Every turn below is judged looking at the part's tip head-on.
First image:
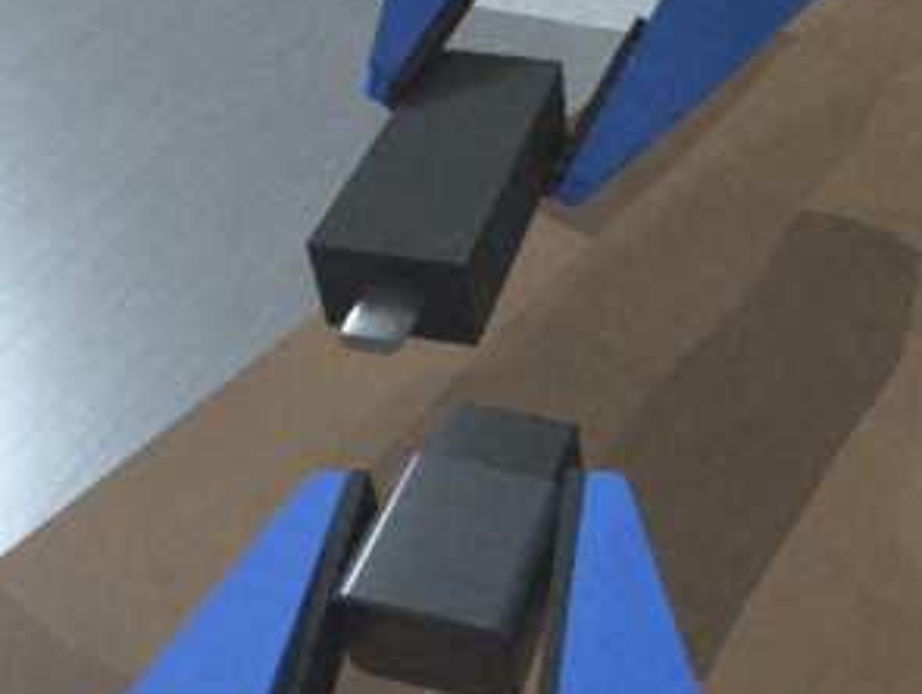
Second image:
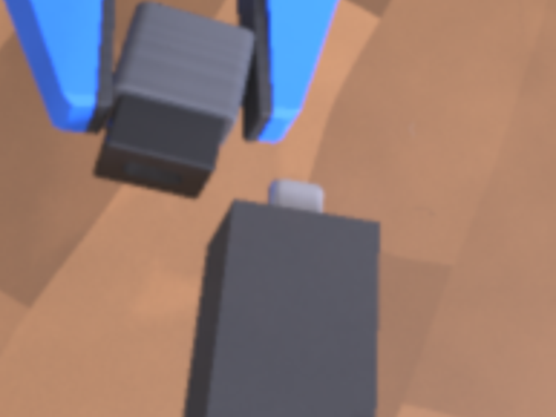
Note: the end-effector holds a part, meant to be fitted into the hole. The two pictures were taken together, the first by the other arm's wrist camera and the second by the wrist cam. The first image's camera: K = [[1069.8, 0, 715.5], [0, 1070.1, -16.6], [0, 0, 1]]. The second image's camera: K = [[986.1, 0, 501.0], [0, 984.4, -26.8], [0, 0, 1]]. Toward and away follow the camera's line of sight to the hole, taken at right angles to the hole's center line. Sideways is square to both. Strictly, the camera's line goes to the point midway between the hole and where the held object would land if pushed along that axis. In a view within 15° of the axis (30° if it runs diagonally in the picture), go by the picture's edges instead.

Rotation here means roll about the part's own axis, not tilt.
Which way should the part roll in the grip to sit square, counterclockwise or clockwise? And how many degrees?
clockwise, 26°
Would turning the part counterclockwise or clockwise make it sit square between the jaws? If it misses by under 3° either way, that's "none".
clockwise
